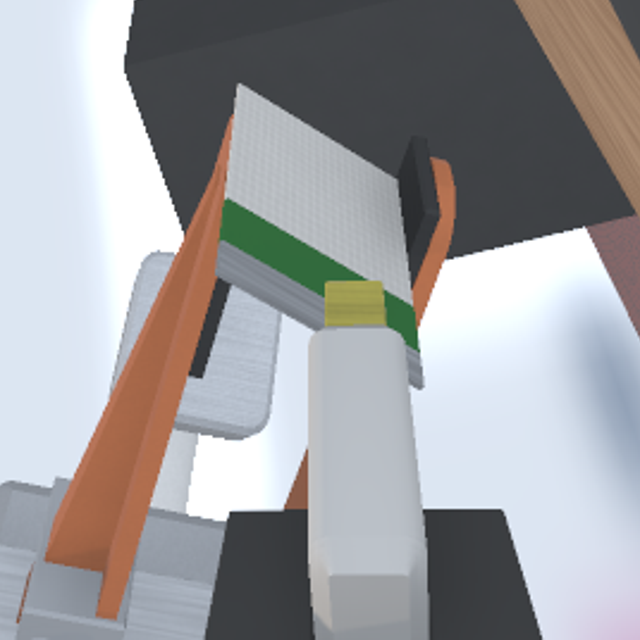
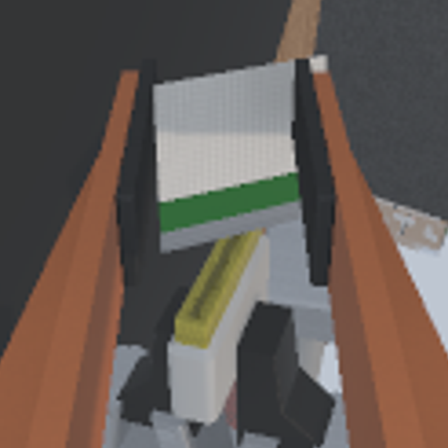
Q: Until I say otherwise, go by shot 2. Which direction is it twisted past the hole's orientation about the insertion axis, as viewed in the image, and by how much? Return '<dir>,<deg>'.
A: clockwise,50

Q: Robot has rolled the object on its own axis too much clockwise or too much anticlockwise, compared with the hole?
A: clockwise

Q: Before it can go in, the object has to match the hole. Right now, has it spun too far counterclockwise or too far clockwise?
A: clockwise

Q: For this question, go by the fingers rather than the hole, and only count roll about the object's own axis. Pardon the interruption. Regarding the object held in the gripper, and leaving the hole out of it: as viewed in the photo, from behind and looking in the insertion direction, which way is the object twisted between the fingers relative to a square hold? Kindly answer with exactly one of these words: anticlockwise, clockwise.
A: anticlockwise

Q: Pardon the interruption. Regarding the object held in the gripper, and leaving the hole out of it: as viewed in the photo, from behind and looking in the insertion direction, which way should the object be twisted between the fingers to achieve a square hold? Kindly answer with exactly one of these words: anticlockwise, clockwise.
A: clockwise

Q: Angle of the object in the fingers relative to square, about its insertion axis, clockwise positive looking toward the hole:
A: -22°

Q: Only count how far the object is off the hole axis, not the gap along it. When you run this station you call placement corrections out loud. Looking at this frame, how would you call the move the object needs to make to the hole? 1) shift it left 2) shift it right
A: 1

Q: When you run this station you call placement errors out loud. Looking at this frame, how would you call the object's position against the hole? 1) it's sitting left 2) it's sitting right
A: 2

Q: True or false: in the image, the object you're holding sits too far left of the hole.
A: False

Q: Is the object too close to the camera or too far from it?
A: Too close

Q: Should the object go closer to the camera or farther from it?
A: Farther
